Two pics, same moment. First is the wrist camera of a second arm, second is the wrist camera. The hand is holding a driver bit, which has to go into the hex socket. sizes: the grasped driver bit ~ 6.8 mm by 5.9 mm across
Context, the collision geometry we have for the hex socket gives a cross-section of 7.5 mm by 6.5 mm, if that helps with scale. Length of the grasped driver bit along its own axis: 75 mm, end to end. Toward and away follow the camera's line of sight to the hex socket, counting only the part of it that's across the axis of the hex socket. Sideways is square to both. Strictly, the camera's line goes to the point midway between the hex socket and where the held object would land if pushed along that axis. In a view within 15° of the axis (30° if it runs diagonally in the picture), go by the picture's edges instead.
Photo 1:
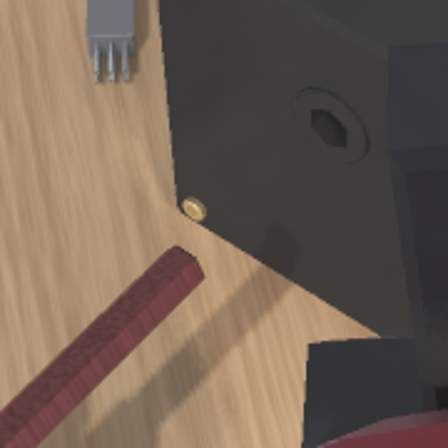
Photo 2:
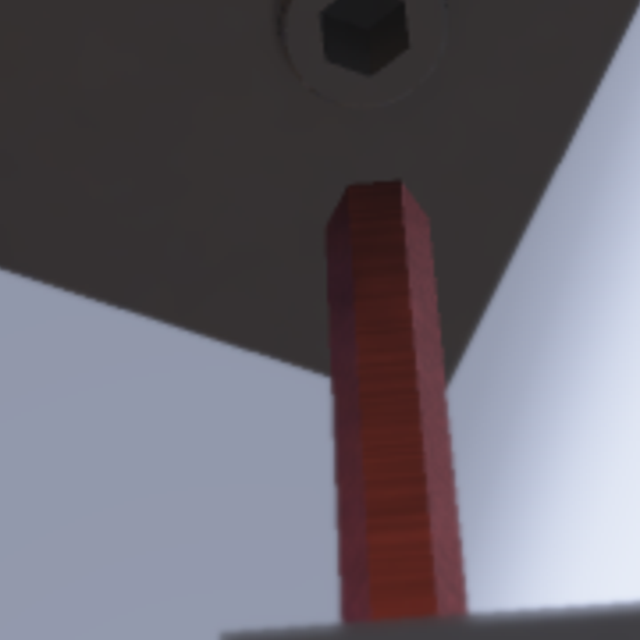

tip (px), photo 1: (187, 262)
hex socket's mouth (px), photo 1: (328, 128)
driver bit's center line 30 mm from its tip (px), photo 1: (28, 418)
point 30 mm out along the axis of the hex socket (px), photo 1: (191, 263)
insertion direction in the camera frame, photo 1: [0.57, -0.63, 0.52]
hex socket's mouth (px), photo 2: (364, 30)
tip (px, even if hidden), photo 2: (376, 220)
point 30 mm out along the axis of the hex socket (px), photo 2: (378, 232)
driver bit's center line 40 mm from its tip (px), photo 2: (402, 594)
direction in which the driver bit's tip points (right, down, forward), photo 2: [0.00, -0.71, 0.70]
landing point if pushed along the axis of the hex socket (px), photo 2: (362, 19)
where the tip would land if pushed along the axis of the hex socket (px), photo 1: (324, 128)
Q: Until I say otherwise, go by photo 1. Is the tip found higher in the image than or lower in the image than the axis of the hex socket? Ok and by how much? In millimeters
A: 0 mm
